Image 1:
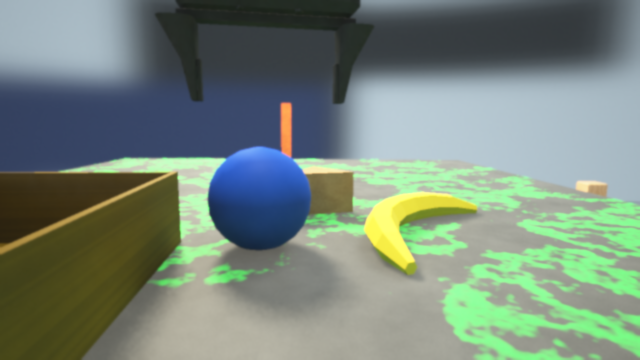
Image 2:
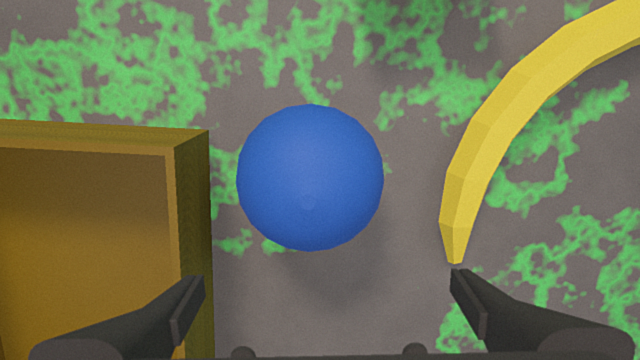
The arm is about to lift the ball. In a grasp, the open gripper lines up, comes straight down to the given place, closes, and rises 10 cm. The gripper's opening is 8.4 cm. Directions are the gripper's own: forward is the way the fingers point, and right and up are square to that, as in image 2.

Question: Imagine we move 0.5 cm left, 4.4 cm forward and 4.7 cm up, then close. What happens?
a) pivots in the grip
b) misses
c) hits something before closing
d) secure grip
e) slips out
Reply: e

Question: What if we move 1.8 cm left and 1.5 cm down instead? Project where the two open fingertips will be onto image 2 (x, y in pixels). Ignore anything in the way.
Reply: [160, 324] and [396, 319]

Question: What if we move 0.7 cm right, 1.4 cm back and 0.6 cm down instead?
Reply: [215, 326] and [485, 320]
